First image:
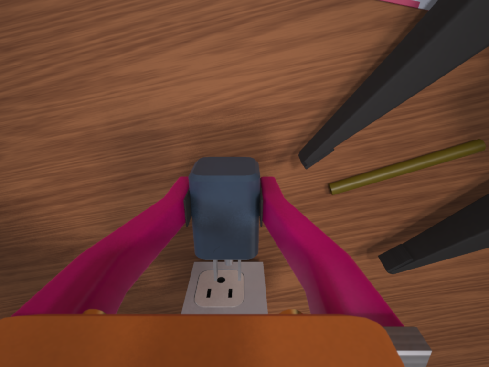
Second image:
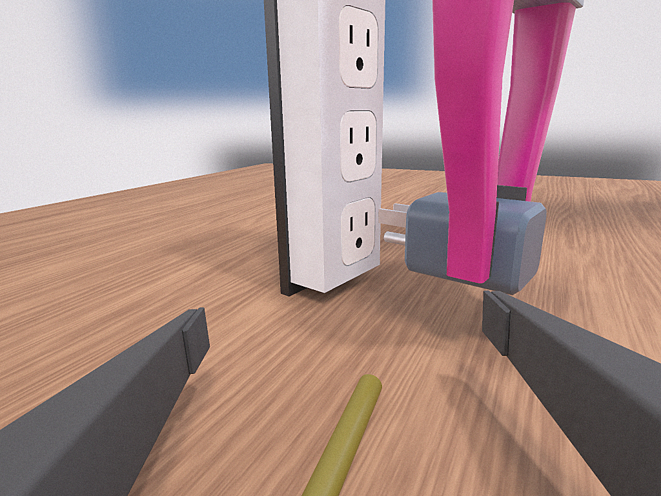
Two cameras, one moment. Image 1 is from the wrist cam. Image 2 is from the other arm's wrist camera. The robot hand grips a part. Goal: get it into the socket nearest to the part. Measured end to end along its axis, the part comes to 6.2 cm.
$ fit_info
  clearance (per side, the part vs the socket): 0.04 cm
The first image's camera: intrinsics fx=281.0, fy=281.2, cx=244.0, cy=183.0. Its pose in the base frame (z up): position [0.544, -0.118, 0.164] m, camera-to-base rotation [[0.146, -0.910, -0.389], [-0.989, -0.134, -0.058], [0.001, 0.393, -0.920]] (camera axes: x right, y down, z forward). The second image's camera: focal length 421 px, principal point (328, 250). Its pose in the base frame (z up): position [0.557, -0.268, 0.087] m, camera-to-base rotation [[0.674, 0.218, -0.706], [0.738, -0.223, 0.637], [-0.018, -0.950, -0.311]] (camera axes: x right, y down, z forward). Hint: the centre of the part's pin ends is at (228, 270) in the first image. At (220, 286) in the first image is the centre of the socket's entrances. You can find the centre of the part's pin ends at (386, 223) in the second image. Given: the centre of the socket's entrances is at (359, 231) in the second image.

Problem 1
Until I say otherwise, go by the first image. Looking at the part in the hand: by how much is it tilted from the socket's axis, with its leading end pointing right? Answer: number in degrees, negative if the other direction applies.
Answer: 0.0
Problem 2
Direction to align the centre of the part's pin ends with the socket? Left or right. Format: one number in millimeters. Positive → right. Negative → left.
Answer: -5.1
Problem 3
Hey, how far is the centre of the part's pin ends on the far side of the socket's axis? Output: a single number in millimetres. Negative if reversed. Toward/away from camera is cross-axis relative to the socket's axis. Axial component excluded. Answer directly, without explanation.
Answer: -8.4
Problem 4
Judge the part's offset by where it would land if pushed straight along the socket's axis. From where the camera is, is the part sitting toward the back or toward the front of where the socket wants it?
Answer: front
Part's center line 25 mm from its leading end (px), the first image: (227, 232)
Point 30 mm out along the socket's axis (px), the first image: (218, 245)
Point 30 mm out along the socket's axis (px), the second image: (413, 241)
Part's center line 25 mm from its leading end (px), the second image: (437, 232)
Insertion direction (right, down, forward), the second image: [-0.77, -0.18, 0.61]
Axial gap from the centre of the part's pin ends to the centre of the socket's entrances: 19.1 mm
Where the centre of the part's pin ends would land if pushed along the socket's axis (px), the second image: (352, 218)
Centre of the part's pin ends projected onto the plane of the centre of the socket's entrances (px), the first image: (229, 296)
